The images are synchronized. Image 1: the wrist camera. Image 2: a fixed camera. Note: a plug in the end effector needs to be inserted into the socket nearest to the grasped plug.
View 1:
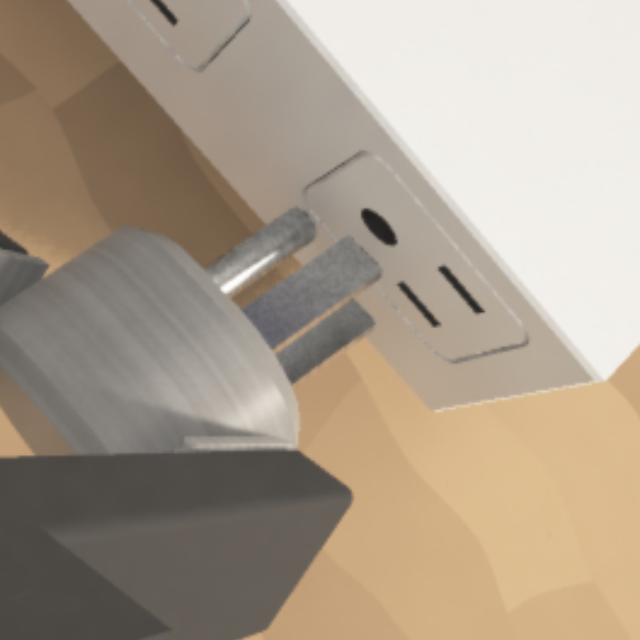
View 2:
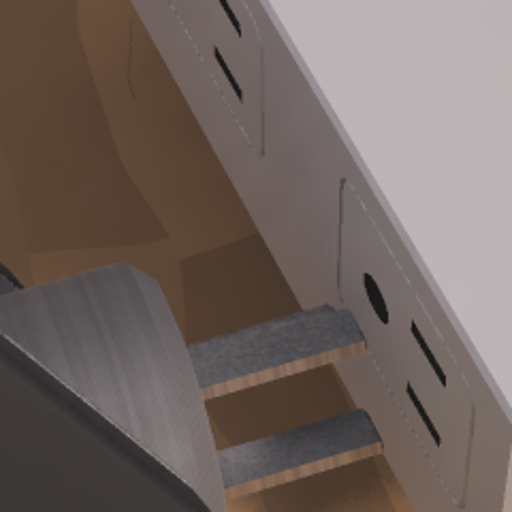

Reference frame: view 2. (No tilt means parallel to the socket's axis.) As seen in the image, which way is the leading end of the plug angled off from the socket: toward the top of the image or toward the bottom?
bottom
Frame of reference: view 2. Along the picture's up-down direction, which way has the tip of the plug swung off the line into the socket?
Downward
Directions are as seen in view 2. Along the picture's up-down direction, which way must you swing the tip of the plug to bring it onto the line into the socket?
Upward
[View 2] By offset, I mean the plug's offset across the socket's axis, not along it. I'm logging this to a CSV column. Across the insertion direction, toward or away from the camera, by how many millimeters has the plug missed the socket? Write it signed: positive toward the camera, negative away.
-11.4
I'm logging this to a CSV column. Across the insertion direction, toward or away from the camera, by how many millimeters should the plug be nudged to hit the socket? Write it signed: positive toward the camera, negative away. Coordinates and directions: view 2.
11.4
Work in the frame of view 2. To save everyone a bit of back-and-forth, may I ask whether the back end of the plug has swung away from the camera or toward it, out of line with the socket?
Away
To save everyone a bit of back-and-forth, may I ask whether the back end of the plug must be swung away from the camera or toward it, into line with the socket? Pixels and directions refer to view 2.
Toward
